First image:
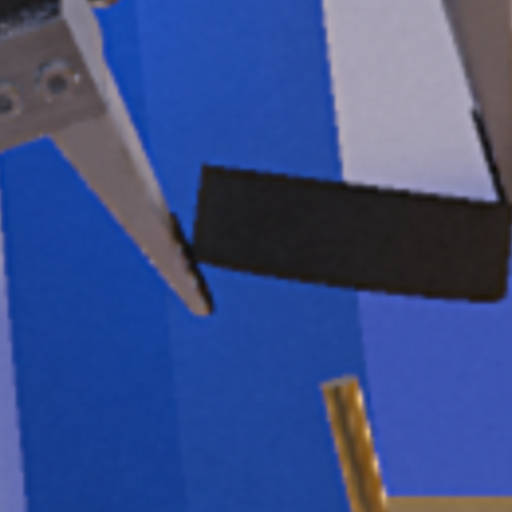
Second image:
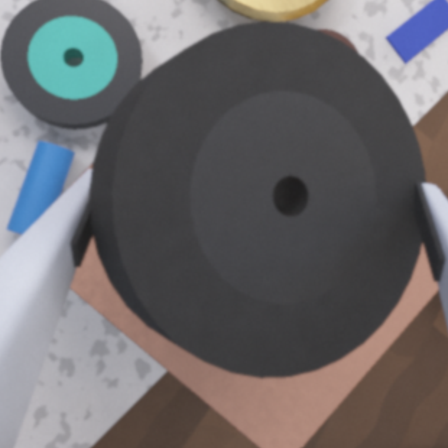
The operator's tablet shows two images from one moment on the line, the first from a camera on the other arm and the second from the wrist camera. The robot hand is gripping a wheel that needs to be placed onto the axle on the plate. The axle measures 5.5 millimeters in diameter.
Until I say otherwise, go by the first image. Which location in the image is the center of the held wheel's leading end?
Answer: [346, 279]

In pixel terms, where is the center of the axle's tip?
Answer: [339, 381]

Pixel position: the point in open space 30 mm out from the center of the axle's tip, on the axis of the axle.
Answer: [292, 189]

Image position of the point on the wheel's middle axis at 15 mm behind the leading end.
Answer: [357, 184]

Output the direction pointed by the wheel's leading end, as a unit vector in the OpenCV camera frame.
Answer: [-0.13, 0.99, -0.08]

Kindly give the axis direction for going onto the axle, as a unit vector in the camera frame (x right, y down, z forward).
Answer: [0.24, 0.97, 0.00]

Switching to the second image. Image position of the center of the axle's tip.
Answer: [214, 236]

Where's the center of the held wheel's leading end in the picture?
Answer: [246, 197]

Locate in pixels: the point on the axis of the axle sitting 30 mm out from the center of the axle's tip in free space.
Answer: [218, 269]

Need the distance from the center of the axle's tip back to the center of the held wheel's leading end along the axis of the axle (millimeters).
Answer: 13.5 mm

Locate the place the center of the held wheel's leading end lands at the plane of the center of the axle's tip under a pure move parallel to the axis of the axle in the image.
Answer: [240, 190]

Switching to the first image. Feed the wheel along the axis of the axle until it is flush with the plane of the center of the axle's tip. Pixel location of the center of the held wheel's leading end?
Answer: [366, 363]

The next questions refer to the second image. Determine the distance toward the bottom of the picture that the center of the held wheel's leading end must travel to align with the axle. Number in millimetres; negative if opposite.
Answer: 8.3

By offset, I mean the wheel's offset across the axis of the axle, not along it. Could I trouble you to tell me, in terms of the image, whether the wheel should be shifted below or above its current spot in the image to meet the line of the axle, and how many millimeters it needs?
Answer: Below, 8.3 mm

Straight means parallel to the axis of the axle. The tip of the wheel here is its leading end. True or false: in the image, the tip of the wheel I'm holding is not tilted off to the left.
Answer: False

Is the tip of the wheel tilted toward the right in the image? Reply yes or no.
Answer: no

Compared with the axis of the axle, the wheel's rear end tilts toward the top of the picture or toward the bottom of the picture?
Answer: Up

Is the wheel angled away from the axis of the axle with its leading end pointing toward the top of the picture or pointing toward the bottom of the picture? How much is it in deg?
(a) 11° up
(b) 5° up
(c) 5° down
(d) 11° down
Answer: c
